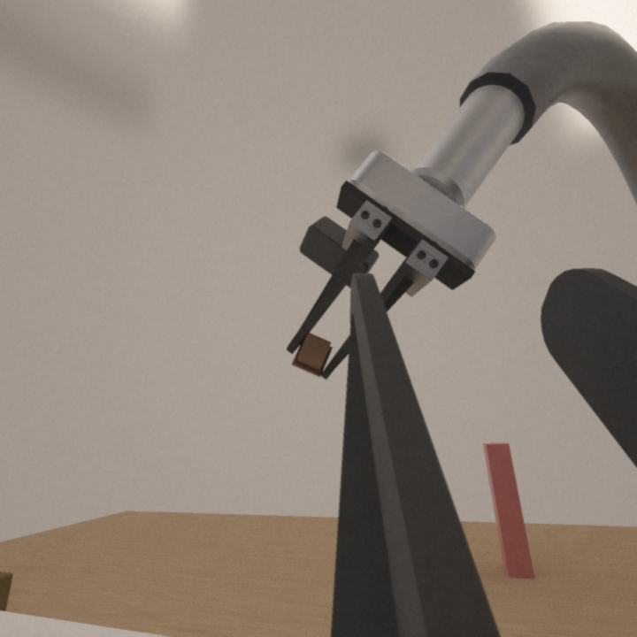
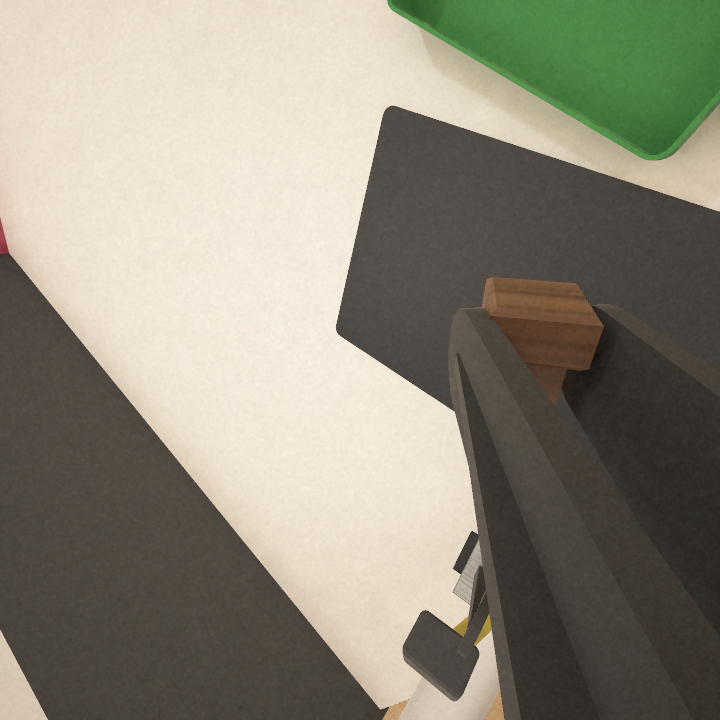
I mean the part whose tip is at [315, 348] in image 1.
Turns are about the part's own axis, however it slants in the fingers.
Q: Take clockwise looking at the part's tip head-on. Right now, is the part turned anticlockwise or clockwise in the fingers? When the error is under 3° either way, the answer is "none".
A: anticlockwise
